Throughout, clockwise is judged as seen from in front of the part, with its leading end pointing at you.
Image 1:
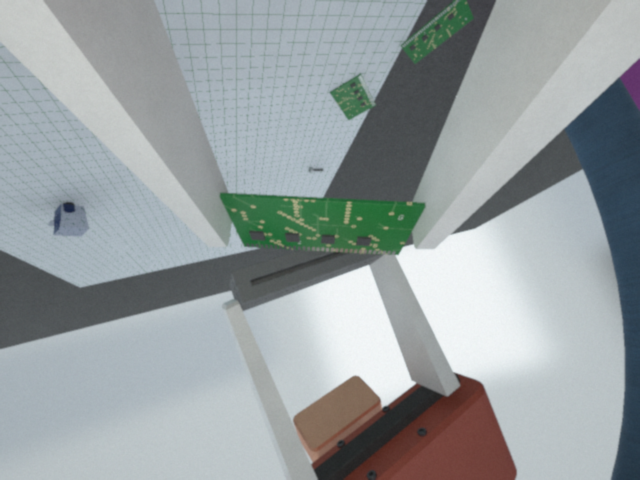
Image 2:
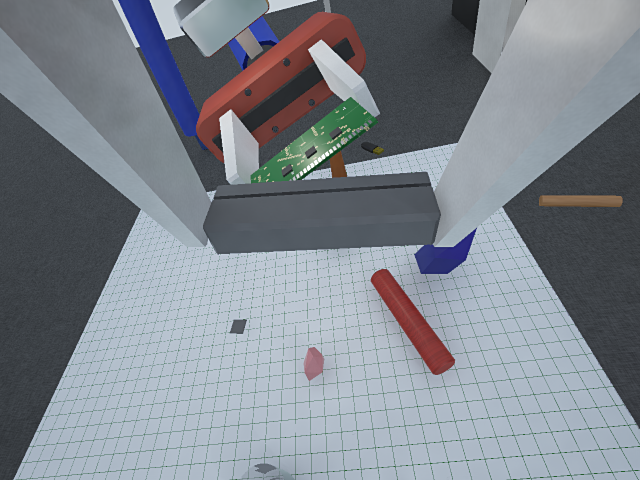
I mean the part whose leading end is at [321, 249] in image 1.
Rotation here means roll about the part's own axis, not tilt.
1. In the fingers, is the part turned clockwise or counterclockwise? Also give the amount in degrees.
counterclockwise, 3 degrees
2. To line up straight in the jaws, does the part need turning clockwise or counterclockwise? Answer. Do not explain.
clockwise
